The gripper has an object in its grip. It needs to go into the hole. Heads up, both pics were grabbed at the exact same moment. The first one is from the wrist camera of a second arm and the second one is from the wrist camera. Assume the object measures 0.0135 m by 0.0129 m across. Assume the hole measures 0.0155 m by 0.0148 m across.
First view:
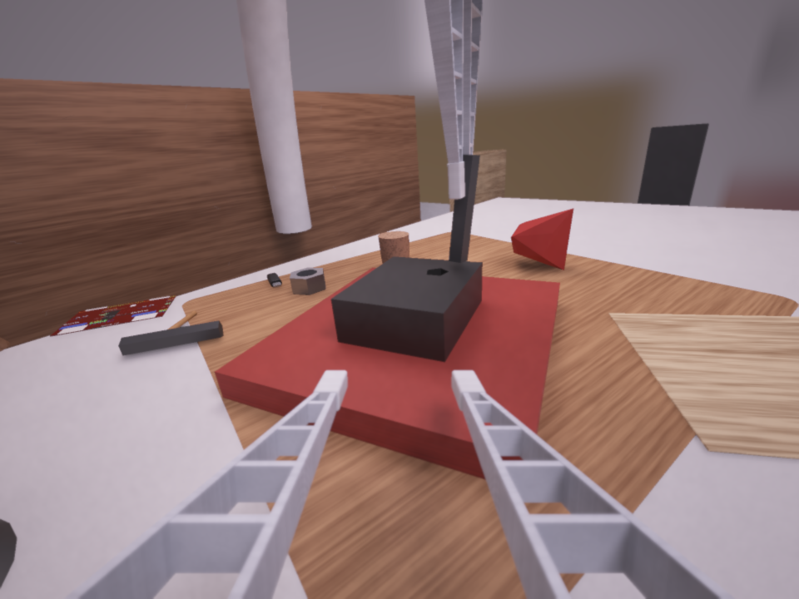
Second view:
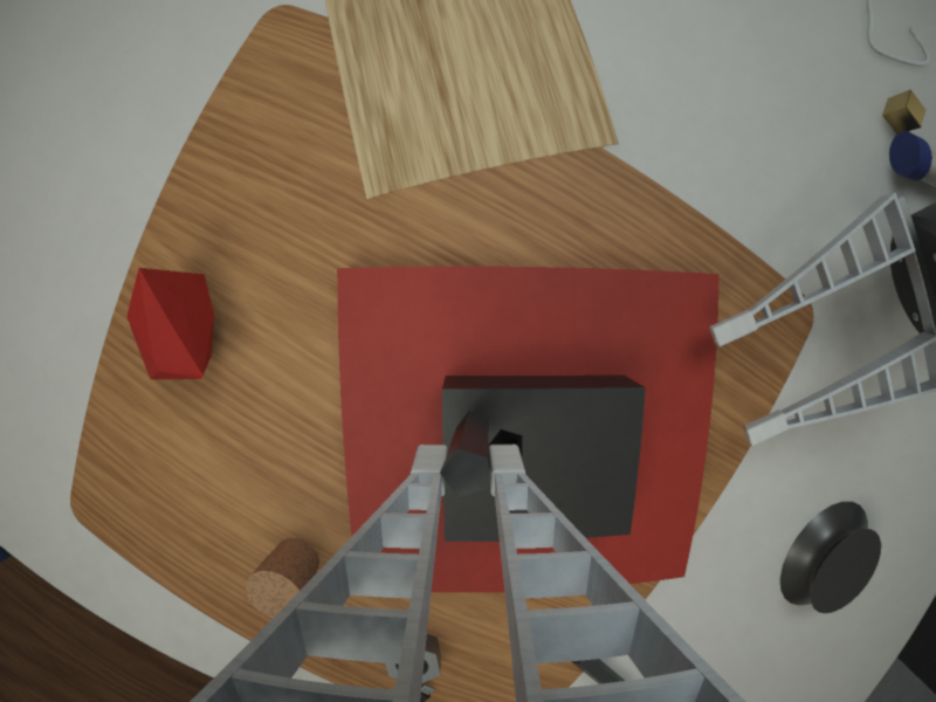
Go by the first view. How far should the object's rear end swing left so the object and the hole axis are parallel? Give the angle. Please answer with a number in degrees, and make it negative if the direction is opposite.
6
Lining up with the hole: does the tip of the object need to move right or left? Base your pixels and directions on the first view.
left
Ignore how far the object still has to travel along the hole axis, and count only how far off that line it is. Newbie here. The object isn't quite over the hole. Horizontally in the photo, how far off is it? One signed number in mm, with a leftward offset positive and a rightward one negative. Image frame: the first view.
-13.8 mm
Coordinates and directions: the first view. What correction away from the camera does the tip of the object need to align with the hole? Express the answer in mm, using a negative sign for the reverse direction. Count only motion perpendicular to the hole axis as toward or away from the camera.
-9.5
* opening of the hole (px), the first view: (436, 271)
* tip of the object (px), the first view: (457, 259)
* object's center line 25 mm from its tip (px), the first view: (461, 223)
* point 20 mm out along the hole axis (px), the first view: (435, 242)
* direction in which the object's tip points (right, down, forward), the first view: [-0.04, 0.91, 0.40]
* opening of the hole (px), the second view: (506, 446)
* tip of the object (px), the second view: (474, 427)
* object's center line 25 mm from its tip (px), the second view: (472, 440)
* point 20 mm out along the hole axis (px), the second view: (510, 463)
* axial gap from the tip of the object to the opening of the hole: 4.9 mm
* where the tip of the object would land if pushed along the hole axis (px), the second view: (474, 423)
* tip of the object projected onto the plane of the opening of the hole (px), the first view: (457, 266)
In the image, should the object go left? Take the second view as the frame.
No
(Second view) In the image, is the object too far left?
Yes
